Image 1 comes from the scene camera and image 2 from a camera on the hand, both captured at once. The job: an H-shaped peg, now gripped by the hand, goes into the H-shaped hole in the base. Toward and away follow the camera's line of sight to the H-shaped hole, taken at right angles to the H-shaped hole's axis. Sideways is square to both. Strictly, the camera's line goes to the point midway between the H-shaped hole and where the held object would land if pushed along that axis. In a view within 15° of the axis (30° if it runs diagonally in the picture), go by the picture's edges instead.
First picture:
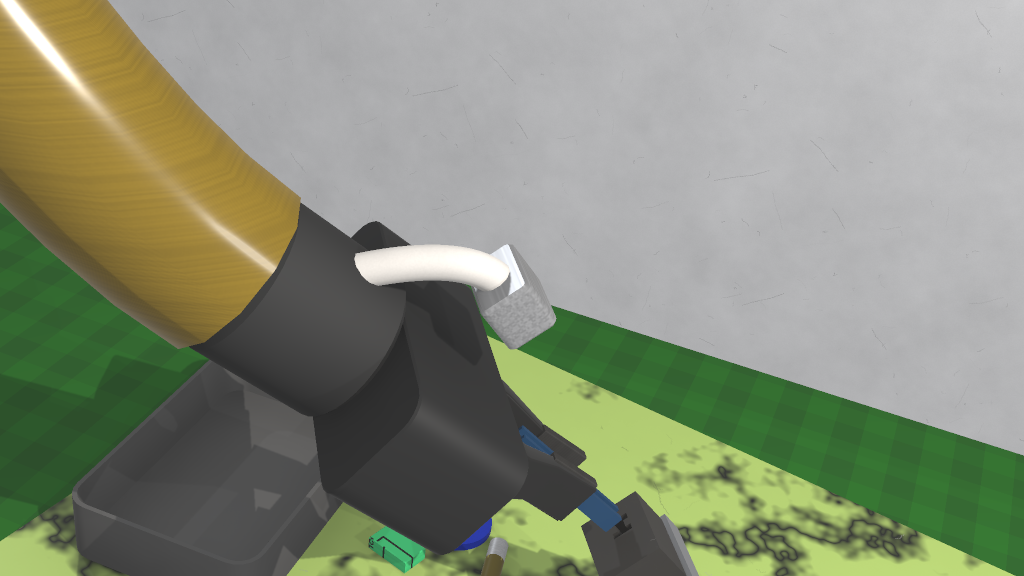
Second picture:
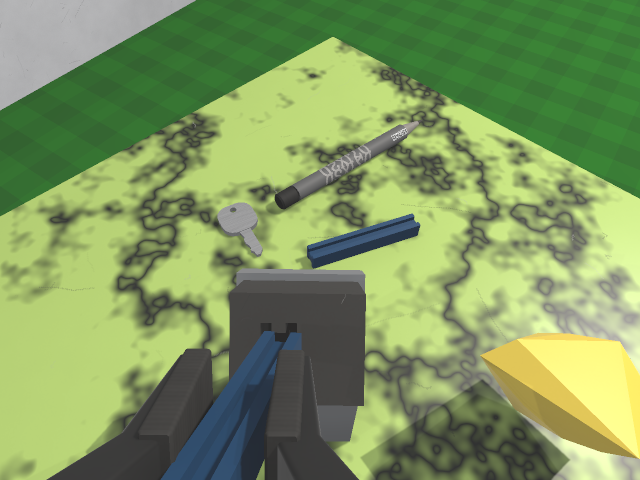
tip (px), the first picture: (612, 519)
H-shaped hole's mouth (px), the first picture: (620, 525)
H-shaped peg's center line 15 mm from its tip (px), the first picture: (591, 502)
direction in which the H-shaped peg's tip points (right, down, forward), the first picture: [0.67, 0.62, 0.41]
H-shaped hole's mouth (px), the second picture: (278, 341)
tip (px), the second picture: (283, 348)
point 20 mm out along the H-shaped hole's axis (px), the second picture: (272, 362)
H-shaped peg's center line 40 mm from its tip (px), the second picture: (236, 435)
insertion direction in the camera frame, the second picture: [-0.01, -0.05, 1.00]
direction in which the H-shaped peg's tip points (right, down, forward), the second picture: [0.14, -0.17, 0.97]
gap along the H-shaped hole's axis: 8.0 mm
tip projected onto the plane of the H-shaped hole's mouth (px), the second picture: (285, 341)
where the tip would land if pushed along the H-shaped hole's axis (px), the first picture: (621, 528)
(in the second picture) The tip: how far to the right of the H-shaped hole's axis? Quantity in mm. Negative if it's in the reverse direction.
1.9
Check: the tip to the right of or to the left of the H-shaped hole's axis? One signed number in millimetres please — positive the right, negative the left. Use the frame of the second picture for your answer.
1.9
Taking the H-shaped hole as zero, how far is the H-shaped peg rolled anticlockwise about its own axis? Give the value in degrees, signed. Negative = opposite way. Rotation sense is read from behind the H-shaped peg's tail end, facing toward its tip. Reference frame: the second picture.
0.0
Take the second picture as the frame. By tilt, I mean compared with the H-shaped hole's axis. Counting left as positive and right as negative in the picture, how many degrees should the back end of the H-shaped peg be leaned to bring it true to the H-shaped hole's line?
-8.4°
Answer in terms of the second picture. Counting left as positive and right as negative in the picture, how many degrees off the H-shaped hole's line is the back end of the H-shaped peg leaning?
8.4°
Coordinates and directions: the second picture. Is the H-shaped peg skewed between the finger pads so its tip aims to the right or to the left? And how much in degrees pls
right, 8.3°
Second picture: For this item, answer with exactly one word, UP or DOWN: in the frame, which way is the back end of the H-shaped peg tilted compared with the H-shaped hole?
DOWN
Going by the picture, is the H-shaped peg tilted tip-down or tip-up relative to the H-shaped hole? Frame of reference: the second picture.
tip-up
